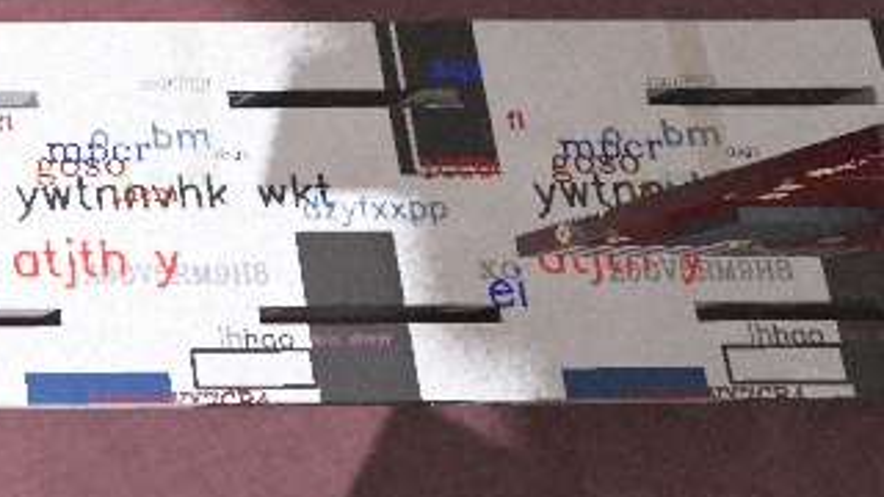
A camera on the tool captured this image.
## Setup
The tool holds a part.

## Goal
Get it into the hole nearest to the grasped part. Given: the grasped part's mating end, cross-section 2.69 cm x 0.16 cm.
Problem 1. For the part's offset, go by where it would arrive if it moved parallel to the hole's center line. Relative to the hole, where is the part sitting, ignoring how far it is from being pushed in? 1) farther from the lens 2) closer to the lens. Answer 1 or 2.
2
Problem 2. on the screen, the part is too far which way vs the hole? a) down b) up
a
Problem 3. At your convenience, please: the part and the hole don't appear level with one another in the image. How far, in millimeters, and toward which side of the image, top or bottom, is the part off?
Toward the bottom, 1.1 mm
